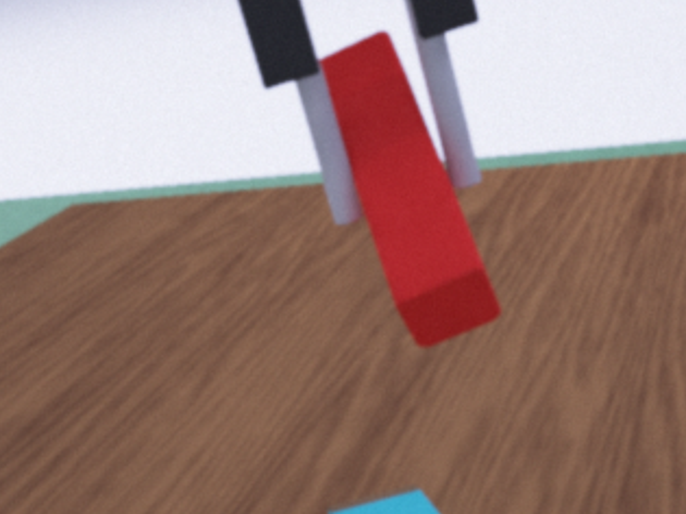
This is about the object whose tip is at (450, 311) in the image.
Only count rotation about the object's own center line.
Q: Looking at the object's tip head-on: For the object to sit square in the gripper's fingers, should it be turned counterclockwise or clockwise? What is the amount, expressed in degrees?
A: 9° clockwise
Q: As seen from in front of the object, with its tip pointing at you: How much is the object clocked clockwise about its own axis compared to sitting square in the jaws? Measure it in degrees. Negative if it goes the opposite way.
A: -9
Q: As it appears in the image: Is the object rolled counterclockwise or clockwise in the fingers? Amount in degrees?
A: 9° counterclockwise
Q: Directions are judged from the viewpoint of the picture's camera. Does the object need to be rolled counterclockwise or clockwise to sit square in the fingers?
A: clockwise
